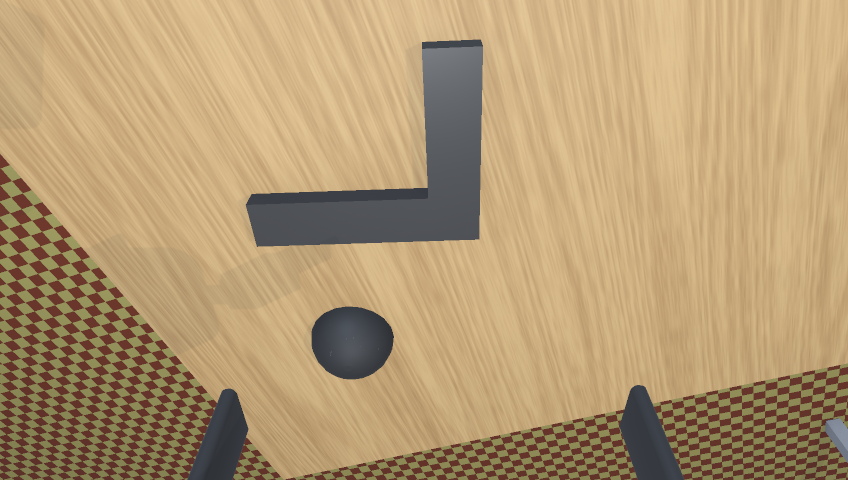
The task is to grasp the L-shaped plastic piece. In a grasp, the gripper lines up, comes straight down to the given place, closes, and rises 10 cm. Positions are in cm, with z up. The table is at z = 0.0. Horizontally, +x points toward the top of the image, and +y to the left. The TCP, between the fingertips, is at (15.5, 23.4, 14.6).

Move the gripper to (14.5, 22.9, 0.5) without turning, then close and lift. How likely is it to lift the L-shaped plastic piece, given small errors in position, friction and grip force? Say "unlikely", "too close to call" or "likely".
too close to call

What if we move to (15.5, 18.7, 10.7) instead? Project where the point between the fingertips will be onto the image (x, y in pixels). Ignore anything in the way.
(587, 301)

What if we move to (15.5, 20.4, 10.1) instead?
(527, 289)

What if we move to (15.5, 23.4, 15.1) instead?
(433, 427)

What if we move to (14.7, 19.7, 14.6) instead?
(578, 427)

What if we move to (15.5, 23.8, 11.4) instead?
(416, 317)

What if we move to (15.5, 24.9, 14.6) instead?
(367, 407)

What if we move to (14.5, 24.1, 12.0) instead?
(408, 356)
